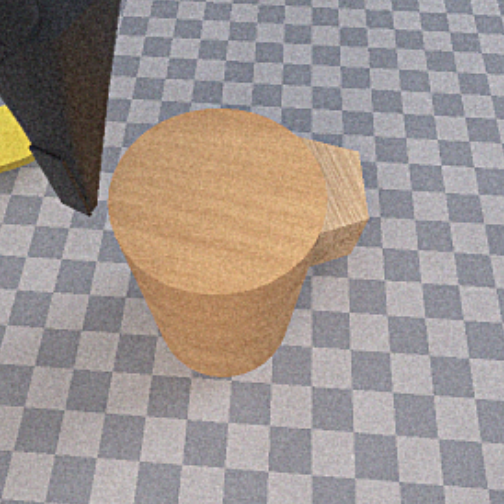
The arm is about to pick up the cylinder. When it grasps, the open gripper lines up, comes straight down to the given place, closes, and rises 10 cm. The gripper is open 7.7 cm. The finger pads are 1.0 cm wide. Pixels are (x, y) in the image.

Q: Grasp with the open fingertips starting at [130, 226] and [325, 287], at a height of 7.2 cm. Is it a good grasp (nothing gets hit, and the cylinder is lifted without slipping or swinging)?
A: Yes
